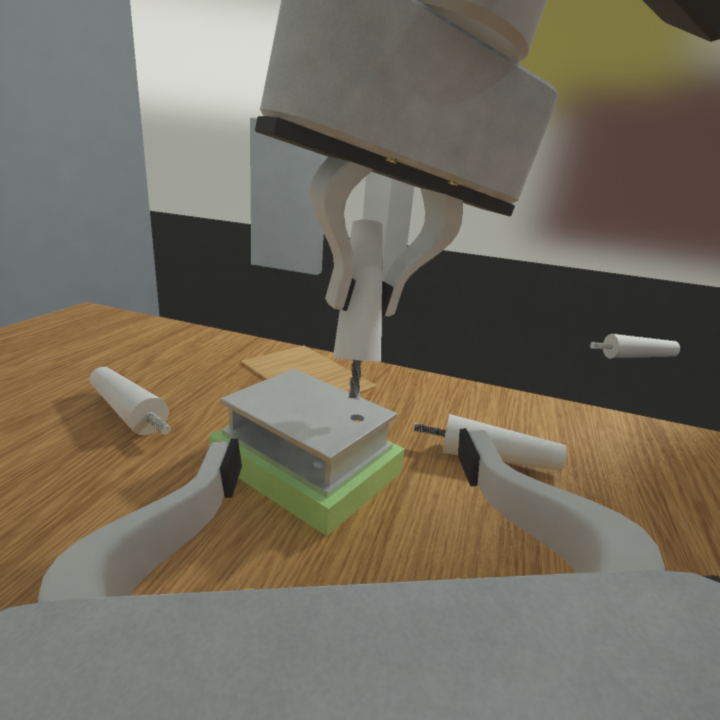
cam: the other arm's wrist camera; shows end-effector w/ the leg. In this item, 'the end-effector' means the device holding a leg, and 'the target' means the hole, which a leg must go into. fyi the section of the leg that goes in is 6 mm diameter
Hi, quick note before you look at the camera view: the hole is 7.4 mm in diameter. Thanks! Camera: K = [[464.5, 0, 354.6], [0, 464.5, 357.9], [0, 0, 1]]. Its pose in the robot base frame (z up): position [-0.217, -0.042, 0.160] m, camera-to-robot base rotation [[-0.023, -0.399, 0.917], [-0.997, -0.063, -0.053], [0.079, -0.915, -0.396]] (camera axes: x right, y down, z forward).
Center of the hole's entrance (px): (357, 418)
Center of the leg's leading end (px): (354, 398)
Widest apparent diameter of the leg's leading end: 12 px
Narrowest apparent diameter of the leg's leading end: 1 px
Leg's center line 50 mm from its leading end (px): (361, 297)
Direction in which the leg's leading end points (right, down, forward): [-0.08, 1.00, 0.01]
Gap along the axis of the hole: 12.5 mm
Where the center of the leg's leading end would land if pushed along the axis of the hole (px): (352, 420)

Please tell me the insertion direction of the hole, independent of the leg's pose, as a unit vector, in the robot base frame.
[0.00, 0.00, -1.00]

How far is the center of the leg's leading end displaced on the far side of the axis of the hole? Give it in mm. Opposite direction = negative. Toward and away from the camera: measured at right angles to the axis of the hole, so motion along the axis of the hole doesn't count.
-3.0

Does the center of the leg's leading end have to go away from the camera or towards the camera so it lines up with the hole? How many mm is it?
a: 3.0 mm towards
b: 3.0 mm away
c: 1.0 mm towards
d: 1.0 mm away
b

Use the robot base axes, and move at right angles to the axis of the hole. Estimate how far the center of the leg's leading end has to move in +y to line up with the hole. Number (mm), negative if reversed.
-2.6

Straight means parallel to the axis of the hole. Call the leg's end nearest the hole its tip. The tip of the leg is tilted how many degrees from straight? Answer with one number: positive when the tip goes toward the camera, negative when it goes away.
+23°

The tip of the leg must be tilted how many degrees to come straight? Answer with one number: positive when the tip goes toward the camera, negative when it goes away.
-23°

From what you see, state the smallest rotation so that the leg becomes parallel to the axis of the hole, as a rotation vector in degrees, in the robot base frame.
[-1, -23, 0]

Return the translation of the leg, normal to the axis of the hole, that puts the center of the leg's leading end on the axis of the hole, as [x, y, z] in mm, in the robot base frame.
[2.9, -2.6, 0.0]

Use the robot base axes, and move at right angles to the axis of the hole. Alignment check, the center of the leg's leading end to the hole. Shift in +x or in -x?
+x
